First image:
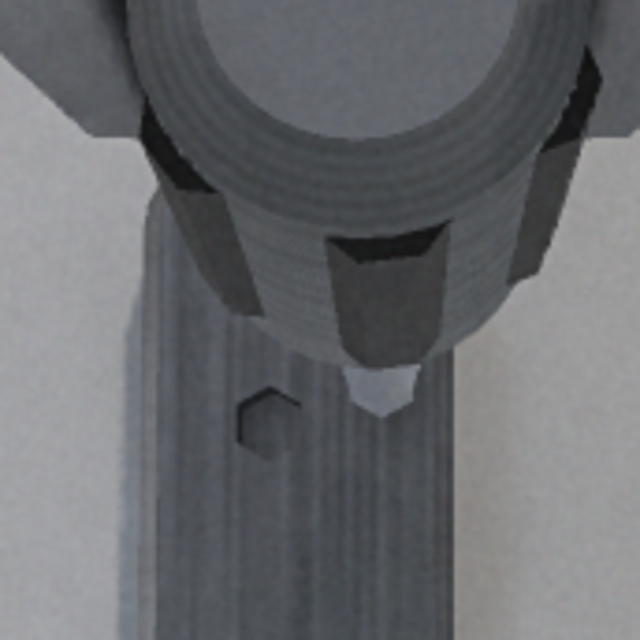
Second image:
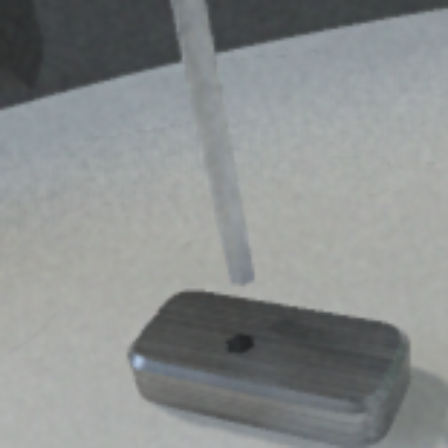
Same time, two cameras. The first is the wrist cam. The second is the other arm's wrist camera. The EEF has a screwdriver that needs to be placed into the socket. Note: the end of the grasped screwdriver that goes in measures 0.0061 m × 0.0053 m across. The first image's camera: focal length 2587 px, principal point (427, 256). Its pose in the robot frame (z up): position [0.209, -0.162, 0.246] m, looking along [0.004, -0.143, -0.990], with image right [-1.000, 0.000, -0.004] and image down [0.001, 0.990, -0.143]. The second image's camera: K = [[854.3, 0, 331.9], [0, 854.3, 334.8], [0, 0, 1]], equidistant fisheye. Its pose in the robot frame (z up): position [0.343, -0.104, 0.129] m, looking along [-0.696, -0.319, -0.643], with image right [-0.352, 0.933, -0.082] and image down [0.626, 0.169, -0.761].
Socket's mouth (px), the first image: (269, 423)
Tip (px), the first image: (382, 384)
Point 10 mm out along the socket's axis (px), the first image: (261, 414)
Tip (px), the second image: (242, 279)
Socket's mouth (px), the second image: (239, 343)
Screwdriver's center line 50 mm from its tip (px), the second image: (199, 63)
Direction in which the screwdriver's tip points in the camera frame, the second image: [0.11, 0.78, 0.62]
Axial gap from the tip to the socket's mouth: 9.2 mm
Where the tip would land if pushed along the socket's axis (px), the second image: (248, 312)
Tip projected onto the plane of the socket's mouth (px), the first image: (384, 393)
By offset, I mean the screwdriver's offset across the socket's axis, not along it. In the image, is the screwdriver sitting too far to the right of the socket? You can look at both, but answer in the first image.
Yes
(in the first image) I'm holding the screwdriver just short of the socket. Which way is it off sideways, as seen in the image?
Right.
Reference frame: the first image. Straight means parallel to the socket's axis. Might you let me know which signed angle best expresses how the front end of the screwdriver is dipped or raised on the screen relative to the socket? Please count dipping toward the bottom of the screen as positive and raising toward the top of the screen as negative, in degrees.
+2°
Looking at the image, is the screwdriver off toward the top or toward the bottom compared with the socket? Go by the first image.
It's off toward the top of the image.
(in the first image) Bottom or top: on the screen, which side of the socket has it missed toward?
top
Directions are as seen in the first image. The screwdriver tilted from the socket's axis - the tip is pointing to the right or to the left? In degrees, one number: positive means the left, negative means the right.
1
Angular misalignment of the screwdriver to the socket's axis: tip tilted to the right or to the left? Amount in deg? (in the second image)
Right, 1°
